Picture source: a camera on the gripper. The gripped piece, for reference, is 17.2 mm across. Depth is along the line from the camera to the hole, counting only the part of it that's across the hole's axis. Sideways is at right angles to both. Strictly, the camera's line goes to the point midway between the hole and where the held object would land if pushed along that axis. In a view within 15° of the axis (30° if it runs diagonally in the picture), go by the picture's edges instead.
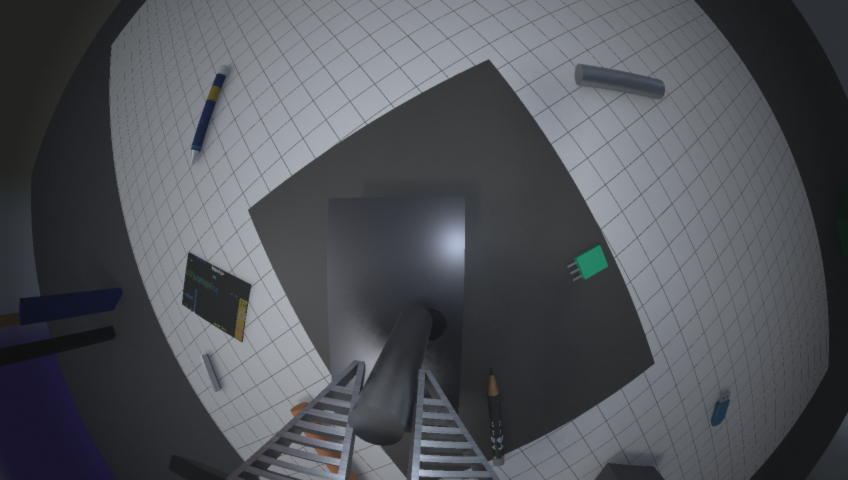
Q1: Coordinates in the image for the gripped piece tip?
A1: [415, 320]
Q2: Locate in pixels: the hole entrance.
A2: [428, 326]
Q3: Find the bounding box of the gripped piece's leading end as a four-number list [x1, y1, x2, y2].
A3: [399, 305, 432, 335]
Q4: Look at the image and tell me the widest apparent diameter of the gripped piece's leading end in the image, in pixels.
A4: 33 px
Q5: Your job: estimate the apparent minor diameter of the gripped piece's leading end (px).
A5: 29 px
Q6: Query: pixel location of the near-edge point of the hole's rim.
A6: [435, 312]
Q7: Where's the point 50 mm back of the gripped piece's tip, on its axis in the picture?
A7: [394, 377]
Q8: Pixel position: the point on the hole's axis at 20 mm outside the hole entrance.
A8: [424, 336]
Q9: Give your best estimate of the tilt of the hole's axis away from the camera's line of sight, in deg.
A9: 16°
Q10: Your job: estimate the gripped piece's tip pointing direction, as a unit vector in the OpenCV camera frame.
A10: [0.13, -0.18, 0.98]
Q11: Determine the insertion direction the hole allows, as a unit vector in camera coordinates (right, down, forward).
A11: [0.11, 0.01, 0.99]
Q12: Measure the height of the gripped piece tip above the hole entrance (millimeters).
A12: 11.2 mm
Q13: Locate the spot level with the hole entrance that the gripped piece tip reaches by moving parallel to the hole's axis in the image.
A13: [418, 315]
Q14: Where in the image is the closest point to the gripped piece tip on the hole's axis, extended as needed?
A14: [426, 331]
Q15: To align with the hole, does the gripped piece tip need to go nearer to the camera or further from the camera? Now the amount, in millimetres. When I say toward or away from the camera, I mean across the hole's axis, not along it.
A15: further, 3.1 mm
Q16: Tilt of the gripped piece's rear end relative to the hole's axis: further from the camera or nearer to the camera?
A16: further
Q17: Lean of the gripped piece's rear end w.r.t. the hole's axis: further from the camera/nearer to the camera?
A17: further
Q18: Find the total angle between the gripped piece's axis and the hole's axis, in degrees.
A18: 11°
